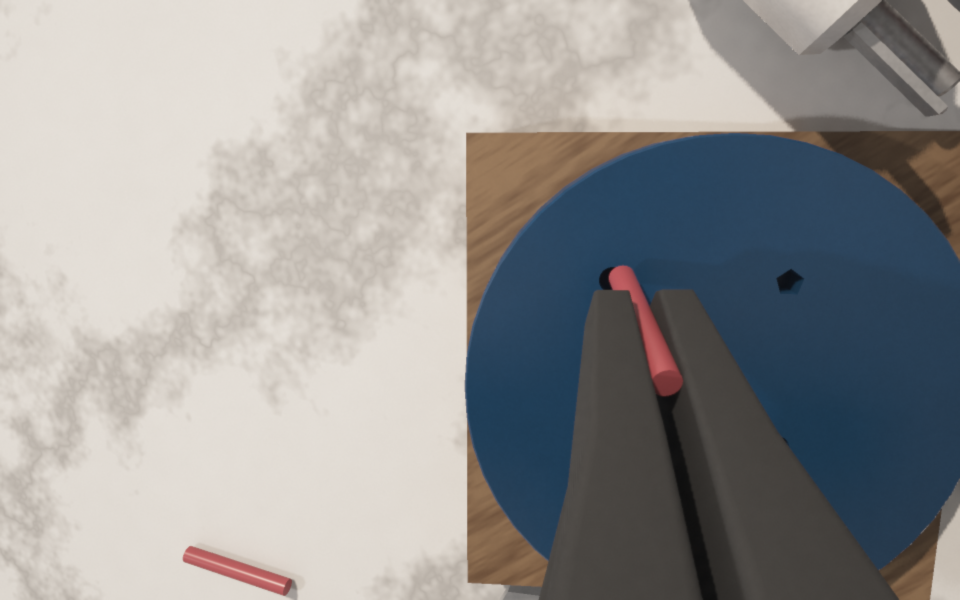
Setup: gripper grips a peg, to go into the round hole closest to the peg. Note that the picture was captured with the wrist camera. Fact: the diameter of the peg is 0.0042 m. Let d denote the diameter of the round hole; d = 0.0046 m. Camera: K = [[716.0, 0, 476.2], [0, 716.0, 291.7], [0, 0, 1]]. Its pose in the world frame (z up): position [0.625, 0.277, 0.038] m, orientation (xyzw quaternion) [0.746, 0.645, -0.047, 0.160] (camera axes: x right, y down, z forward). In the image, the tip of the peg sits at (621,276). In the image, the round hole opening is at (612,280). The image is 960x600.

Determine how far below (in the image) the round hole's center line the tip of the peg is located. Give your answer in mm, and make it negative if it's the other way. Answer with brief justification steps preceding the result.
Tip at (621,276), round hole at (612,280)
Gap along the axis ≈ 2.9 mm
Pushed straight in, it lands at (619,274)
Its miss has a component of 6.2 px toward the top of the picture
Scale that way ≈ 5.76 px/mm
Offset = 6.2 / 5.76 = 1.1 mm
So: -1.1

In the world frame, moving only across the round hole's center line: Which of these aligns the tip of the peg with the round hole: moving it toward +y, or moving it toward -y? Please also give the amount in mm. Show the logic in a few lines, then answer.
Move to the right ≈ -1.2 mm, along [0.17, 0.97, -0.19]
Move toward the bottom of the picture ≈ 1.1 mm, along [0.99, -0.17, 0.00]
y: -1.2 × 0.97 + 1.1 × -0.17 = -1.4 mm
So: 1.4 mm -y

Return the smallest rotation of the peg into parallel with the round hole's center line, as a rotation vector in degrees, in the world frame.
[3, -20, 4]

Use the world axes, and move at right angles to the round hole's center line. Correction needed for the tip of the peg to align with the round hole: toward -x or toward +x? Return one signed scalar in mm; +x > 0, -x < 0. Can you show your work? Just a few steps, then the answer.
Move to the right ≈ -1.2 mm, along [0.17, 0.97, -0.19]
Move toward the bottom of the picture ≈ 1.1 mm, along [0.99, -0.17, 0.00]
x: -1.2 × 0.17 + 1.1 × 0.99 = 0.9 mm
So: 0.9

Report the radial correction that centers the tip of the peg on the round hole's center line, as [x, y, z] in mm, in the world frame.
[0.9, -1.3, 0.2]

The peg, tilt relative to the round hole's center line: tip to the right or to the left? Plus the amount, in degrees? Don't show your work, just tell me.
6° left

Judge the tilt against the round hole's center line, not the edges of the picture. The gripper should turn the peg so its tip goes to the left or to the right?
So the tip goes to the right.

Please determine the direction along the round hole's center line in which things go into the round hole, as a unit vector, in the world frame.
[-0.03, -0.19, -0.98]

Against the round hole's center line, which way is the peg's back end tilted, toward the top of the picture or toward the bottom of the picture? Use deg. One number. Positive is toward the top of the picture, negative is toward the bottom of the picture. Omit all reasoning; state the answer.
-19

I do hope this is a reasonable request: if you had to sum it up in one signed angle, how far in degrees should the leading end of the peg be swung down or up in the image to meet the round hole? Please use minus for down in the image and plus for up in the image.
-19°
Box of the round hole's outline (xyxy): [598, 266, 626, 293]
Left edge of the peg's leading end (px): (609,277)
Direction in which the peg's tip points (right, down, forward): [-0.03, -0.50, 0.86]
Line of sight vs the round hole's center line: 11°
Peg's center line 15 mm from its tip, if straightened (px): (633,293)
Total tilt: 20°
